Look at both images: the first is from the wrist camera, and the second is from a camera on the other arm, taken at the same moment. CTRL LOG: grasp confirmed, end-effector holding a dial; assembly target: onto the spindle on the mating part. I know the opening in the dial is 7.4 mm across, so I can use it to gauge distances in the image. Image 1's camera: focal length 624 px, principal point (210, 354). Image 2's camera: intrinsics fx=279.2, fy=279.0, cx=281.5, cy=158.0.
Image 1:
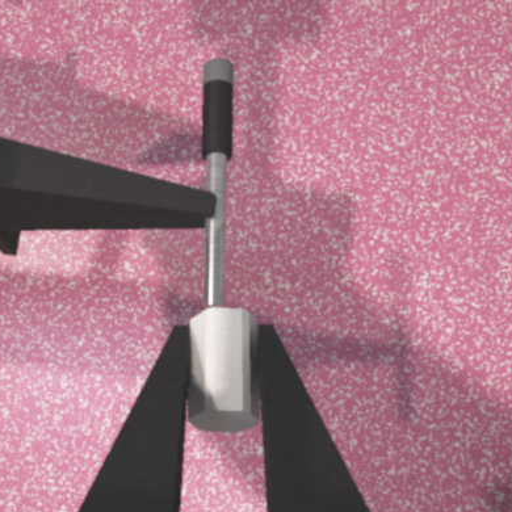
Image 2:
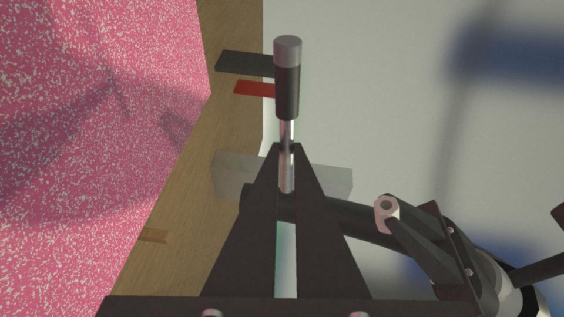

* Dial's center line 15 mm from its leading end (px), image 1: (223, 384)
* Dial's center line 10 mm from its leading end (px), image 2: (386, 213)
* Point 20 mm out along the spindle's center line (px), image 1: (212, 367)
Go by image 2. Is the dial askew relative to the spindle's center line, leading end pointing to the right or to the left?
Left
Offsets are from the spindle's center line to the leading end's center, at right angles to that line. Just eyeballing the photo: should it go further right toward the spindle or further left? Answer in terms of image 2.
It should go further left.
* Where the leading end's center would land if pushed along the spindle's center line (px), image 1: (225, 247)
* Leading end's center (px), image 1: (223, 322)
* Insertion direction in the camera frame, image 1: [0.02, -0.99, 0.14]
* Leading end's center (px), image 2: (386, 204)
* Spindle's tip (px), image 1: (213, 306)
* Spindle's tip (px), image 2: (286, 188)
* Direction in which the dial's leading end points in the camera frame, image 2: [-0.29, -0.68, -0.67]
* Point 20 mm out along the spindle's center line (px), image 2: (286, 209)
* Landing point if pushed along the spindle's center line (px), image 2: (393, 186)
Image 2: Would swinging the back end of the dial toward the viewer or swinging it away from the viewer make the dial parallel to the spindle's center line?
Toward
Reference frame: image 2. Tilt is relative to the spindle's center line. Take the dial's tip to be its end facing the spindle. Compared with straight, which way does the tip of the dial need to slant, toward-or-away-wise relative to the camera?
Away from the camera
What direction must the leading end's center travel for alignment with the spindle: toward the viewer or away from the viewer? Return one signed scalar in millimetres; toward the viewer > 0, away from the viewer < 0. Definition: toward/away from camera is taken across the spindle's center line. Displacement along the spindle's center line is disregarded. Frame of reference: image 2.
20
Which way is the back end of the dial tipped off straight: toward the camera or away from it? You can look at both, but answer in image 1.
The back end is tipped toward the camera.
